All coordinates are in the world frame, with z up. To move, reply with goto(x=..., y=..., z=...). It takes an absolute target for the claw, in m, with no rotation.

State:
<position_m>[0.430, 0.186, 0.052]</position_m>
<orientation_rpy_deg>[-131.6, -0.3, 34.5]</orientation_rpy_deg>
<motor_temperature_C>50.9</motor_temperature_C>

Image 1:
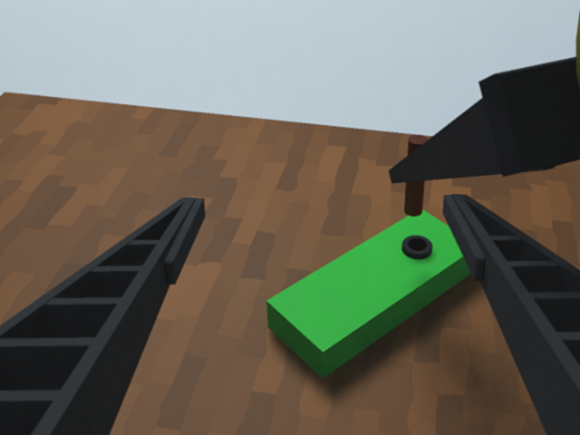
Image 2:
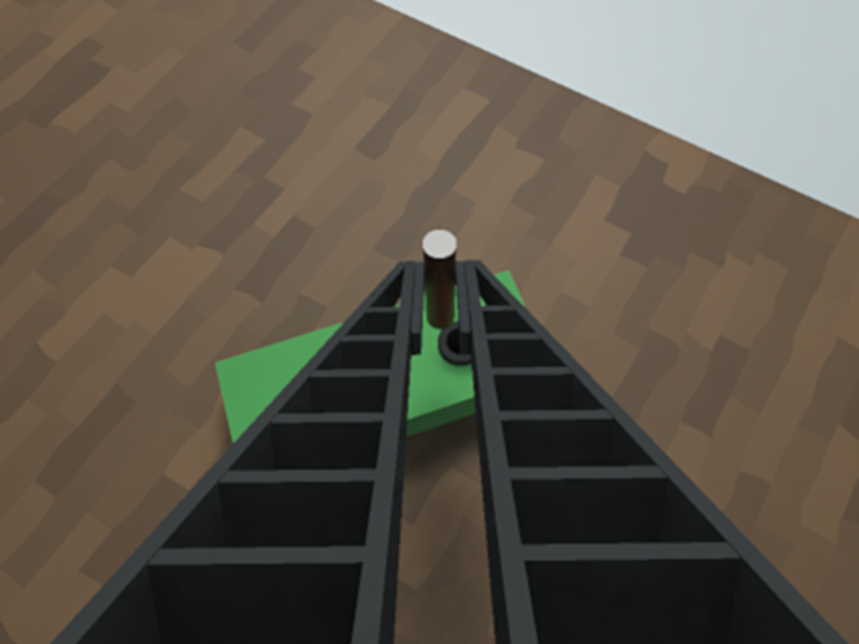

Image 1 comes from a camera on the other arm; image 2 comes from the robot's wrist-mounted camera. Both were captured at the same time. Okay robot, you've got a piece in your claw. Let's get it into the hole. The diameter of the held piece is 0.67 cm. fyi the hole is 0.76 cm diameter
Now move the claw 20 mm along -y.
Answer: goto(x=0.430, y=0.166, z=0.052)
